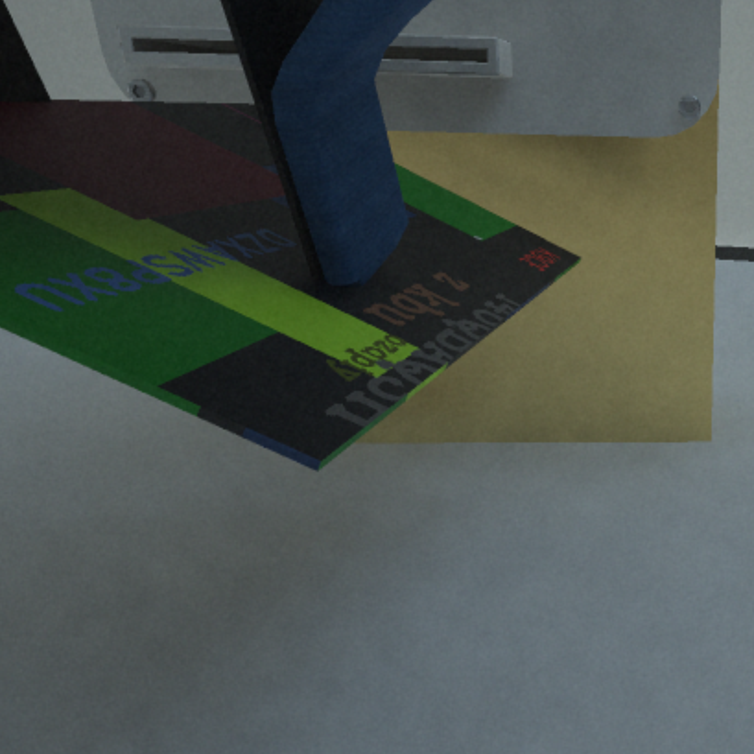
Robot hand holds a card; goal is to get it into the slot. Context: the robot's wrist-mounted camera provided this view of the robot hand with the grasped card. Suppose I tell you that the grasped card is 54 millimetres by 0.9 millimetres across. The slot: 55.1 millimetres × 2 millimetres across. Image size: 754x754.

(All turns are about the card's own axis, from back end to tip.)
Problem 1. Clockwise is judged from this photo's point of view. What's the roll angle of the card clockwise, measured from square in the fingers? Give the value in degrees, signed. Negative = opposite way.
26
